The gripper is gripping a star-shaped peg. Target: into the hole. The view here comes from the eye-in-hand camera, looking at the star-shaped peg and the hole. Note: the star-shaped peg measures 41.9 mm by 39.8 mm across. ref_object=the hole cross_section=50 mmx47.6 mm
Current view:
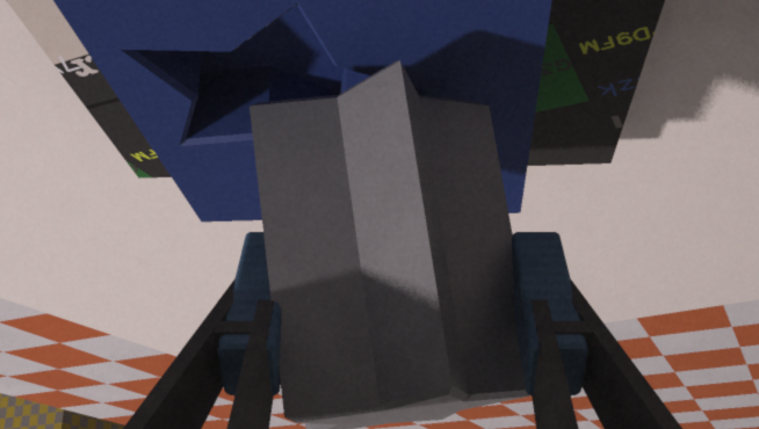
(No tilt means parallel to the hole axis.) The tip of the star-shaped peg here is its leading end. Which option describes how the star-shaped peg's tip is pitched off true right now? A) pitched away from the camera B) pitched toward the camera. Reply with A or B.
B
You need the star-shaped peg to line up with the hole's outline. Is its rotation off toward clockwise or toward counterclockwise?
It's off toward clockwise.
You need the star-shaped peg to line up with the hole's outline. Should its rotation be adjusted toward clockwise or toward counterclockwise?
It should be adjusted toward counterclockwise.
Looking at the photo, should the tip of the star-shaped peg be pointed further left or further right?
It should be pointed further right.
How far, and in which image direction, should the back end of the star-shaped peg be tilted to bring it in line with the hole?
9° to the left
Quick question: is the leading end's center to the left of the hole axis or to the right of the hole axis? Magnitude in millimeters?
Right, 15.7 mm
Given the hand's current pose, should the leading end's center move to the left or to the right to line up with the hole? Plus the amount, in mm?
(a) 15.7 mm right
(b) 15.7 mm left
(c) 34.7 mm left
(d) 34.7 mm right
b
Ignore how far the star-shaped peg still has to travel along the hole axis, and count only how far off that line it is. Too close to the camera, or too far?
Too close.
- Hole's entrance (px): [275, 98]
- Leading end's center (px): [363, 118]
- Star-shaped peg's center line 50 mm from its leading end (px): [405, 402]
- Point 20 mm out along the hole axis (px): [270, 197]
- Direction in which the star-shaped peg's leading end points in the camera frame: [-0.14, -0.96, 0.24]
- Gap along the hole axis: 6.9 mm
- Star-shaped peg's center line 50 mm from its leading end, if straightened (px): [359, 400]
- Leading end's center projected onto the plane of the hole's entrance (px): [364, 84]
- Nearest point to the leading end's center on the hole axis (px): [274, 131]
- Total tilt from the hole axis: 10°
